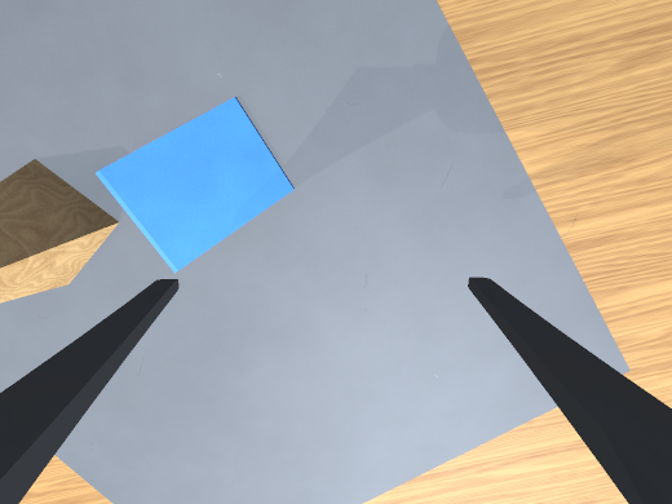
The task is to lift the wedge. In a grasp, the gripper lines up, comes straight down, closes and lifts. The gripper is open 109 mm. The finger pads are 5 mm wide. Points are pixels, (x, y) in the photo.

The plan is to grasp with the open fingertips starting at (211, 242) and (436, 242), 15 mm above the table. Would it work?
No.
